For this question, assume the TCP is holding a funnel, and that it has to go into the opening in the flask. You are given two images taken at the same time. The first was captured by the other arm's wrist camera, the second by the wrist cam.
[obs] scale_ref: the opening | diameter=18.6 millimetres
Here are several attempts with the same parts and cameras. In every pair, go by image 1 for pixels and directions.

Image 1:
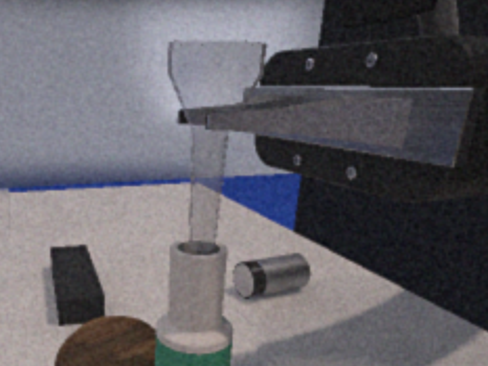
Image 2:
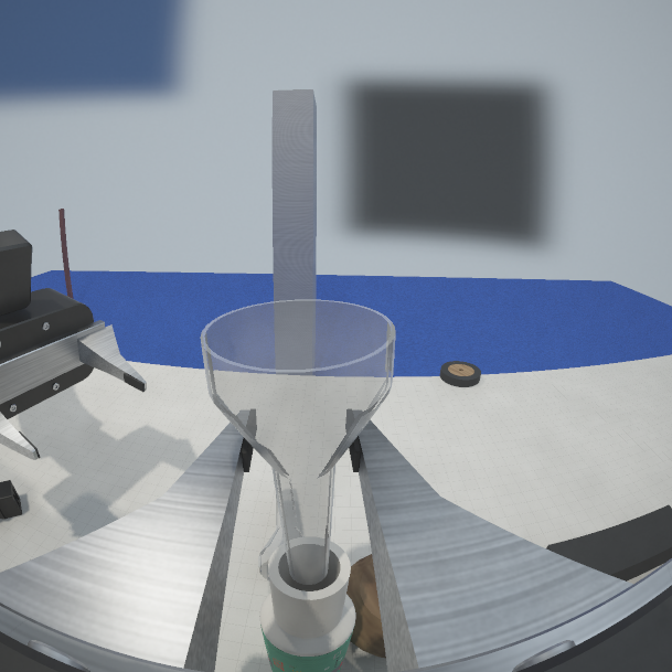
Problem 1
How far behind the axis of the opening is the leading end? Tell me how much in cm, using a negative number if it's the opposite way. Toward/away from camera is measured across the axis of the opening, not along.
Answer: 0.05
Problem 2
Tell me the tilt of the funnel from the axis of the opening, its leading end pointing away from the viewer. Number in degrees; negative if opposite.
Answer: 2
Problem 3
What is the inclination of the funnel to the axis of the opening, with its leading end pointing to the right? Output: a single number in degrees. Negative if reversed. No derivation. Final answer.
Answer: -1
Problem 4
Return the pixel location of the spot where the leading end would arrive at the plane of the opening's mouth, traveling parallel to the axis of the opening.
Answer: [201, 247]

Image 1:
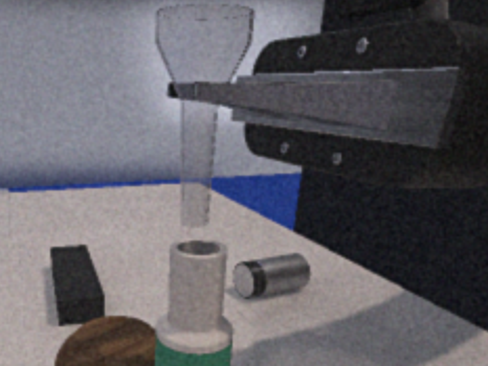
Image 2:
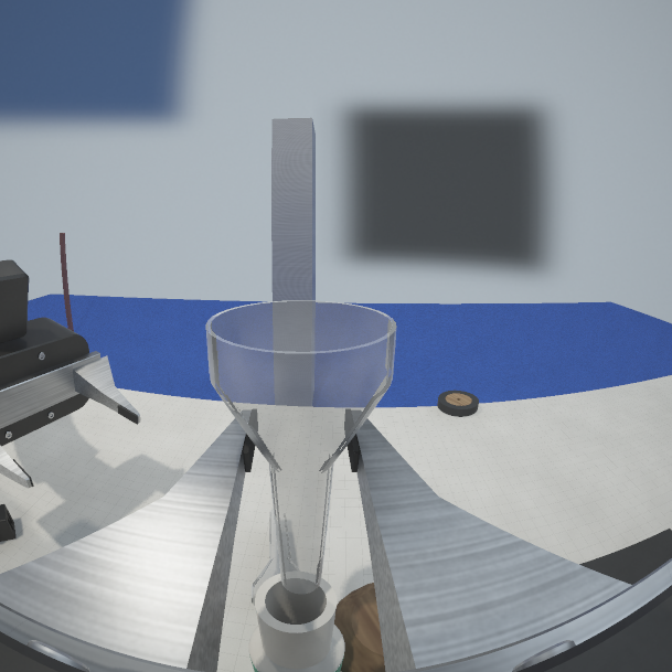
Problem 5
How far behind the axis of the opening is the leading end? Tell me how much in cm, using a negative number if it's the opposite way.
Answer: 0.06
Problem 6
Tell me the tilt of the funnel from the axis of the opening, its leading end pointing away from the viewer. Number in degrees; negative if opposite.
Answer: 0
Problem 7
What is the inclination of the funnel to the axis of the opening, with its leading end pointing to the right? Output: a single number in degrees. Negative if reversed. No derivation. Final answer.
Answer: 0
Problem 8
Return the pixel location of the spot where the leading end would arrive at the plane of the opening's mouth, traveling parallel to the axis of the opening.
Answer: [193, 246]

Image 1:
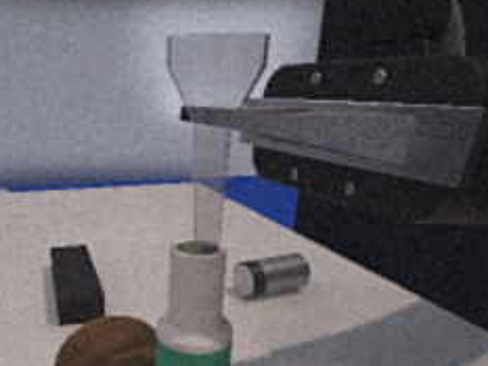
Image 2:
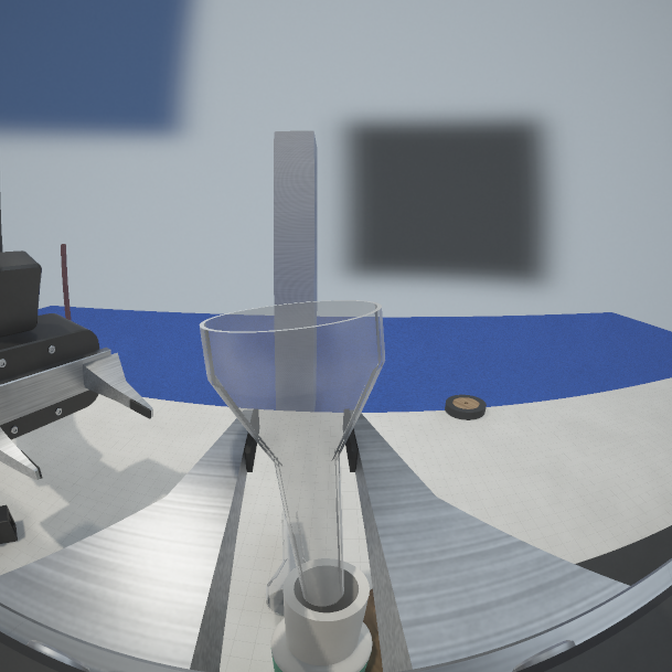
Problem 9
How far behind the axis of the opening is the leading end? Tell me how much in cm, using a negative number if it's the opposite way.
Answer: 0.07
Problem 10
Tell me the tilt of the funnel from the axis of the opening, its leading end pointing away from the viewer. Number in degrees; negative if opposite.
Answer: 7
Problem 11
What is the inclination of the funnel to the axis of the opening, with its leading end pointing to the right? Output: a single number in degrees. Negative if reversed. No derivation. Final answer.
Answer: 1
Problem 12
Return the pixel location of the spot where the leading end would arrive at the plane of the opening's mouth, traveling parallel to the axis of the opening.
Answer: [206, 247]

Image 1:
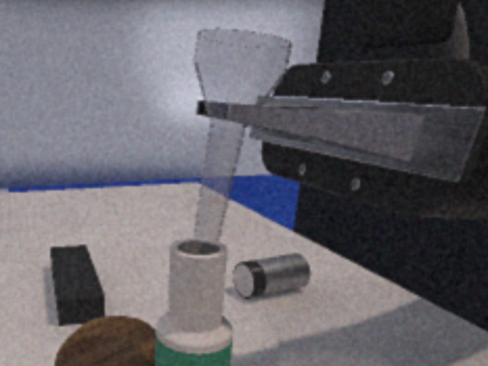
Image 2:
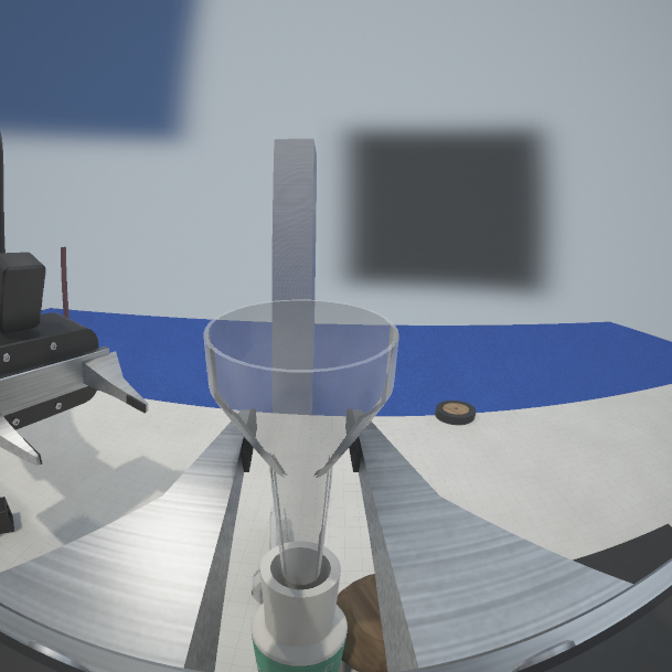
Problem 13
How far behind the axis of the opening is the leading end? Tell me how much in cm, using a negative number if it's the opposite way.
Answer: 0.18
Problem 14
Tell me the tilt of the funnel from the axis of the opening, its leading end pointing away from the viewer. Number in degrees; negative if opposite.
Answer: -3
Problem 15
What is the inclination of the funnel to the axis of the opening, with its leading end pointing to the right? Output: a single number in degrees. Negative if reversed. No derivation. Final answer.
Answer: -7
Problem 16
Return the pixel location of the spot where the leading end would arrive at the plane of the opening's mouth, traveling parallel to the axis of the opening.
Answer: [205, 246]

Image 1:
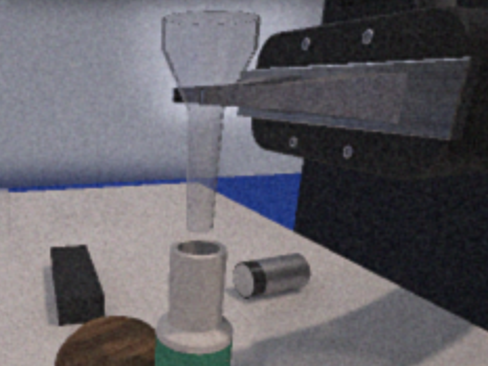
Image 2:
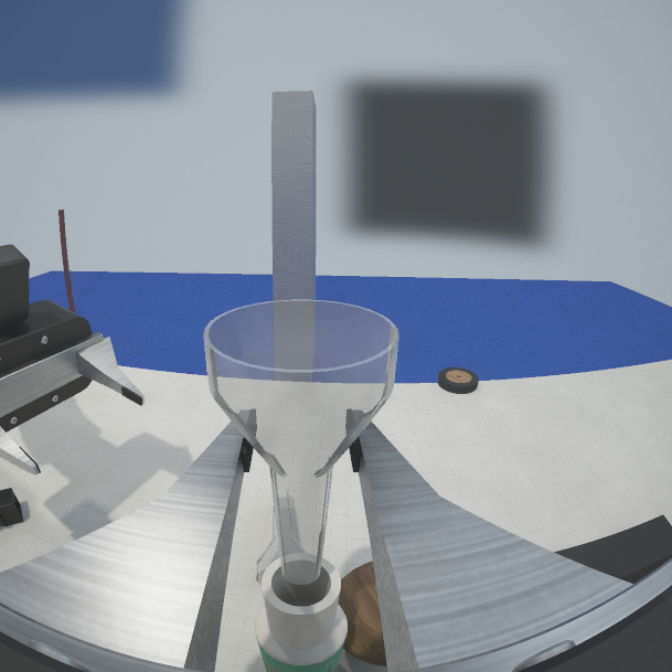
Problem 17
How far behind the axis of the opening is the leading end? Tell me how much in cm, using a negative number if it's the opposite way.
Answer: 0.00
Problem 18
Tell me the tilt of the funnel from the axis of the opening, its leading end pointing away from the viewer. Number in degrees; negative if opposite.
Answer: 0
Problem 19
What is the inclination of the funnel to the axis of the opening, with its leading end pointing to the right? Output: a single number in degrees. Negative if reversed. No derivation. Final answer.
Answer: 0
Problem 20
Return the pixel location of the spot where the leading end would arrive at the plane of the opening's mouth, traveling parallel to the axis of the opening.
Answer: [198, 247]

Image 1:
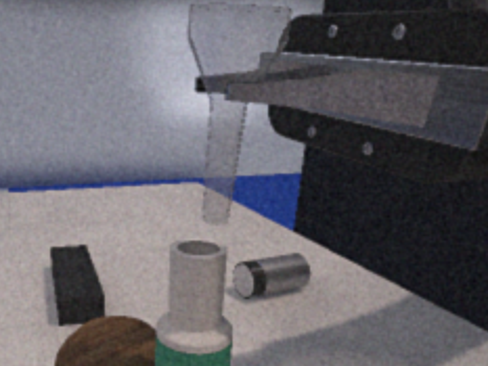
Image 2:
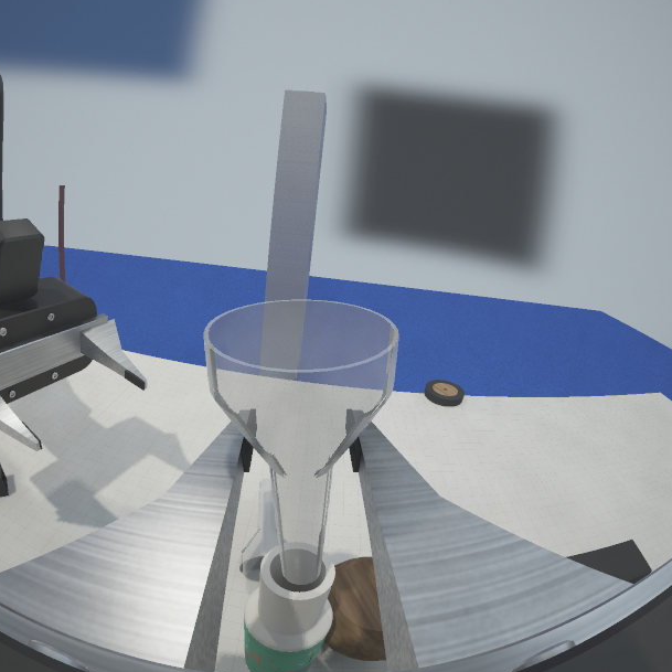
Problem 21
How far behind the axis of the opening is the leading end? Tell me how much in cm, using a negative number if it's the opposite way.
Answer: 0.33
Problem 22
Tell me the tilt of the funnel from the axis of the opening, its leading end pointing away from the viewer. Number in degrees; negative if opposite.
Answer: 5
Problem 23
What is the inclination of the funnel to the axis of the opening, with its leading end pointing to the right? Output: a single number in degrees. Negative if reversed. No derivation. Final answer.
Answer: -3
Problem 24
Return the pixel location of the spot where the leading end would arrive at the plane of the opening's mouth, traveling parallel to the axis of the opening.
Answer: [213, 245]
